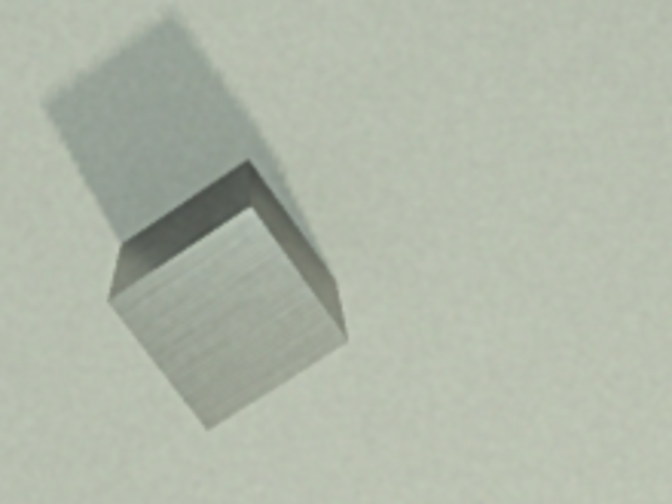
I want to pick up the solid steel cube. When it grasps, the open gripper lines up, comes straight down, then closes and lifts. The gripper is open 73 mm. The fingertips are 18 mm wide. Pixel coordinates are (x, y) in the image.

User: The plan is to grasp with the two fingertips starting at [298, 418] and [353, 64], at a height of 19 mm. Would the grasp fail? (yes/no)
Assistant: yes
